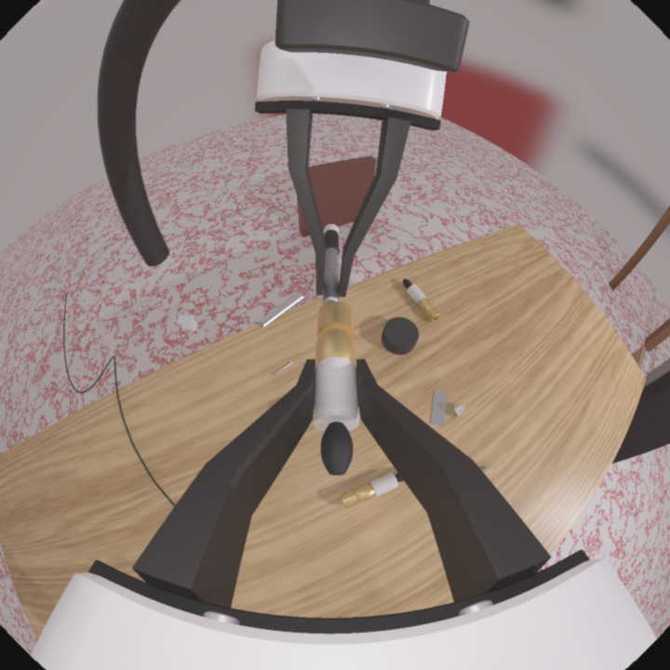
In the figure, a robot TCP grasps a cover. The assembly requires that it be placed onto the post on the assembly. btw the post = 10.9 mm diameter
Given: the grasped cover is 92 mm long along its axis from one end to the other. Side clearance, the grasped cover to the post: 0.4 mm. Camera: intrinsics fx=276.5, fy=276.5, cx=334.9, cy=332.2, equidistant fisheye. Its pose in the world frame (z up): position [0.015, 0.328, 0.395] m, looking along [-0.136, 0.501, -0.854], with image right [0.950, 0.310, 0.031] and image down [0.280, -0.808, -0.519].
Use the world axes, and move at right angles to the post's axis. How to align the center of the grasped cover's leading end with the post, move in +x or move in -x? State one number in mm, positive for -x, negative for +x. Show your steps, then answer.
Move right ≈ -2.4 mm, along [0.95, 0.32, 0.03]
Move away from the camera ≈ 4.9 mm, along [0.08, -0.17, -0.98]
x: -2.4 × 0.95 + 4.9 × 0.08 = -1.9 mm
Final answer: 1.9
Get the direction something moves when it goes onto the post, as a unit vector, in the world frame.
[-0.31, 0.93, -0.19]
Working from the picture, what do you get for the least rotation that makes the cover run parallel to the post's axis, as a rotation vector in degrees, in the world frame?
[0, 0, 0]
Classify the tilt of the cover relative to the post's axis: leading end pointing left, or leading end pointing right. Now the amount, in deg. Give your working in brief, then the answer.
Leading end at (335, 313)
50 mm back along its center line: (336, 386)
If it were straight, that would be at (336, 386)
The difference has a component of 0.1 px left
At about 2.09 px/mm, that's 0.1 / 2.09 = 0.0 mm
Its rear end leans asin(0.0 / 50) = 0° that way
Final answer: 0°
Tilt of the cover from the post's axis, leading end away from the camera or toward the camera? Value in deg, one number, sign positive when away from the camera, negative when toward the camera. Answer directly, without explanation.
0
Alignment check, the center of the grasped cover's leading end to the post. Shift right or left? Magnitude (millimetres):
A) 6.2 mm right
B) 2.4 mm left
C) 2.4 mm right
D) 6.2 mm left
B
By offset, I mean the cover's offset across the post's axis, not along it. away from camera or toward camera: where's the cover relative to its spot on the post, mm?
toward camera, 4.9 mm
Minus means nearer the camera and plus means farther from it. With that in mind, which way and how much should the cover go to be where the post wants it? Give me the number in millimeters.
+4.9 mm
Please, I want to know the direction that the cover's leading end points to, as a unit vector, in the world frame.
[-0.31, 0.93, -0.19]
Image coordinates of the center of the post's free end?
(331, 304)
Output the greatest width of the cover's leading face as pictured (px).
34 px
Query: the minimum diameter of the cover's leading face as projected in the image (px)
24 px
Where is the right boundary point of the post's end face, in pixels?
(337, 304)
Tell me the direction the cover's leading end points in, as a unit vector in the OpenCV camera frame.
[-0.01, -0.74, 0.67]
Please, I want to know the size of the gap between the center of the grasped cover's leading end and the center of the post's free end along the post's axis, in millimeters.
13.4 mm
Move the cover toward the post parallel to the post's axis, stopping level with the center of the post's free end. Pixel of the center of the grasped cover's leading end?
(334, 298)
